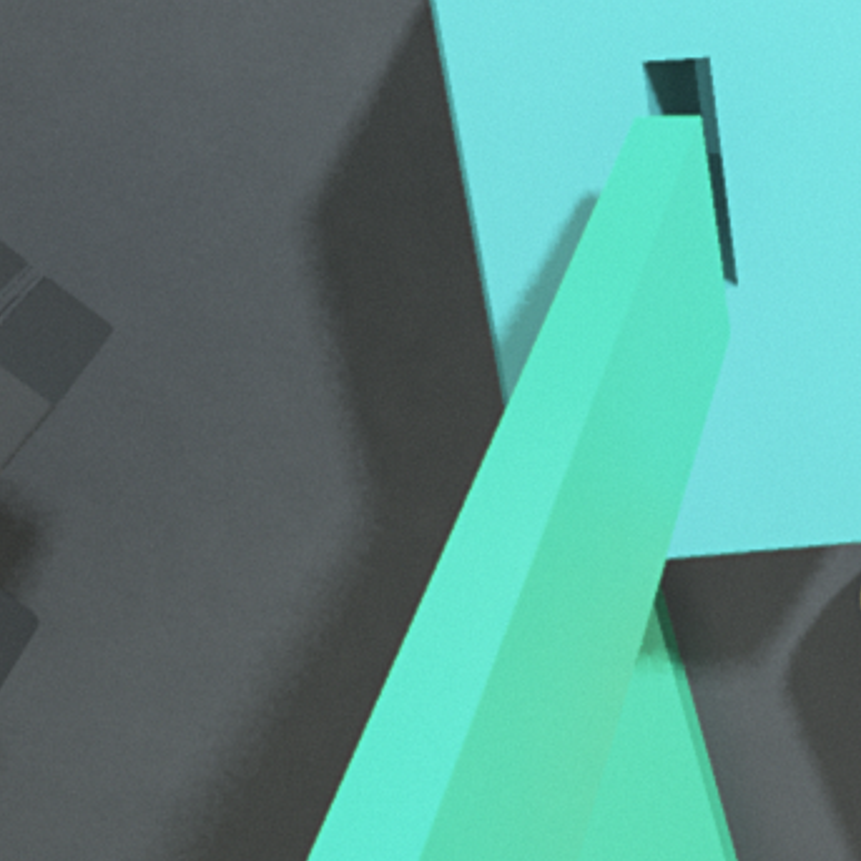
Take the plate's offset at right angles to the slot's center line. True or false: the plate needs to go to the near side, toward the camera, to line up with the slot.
True

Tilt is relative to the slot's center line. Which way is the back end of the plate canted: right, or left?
It's canted left.

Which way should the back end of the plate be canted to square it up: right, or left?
It should be canted right.

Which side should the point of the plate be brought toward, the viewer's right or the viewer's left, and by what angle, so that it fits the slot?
The viewer's left, 3°

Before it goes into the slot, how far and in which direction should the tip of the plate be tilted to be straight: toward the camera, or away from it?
9° away from the camera

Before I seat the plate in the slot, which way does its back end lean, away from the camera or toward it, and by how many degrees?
Away from the camera, by 9 degrees.
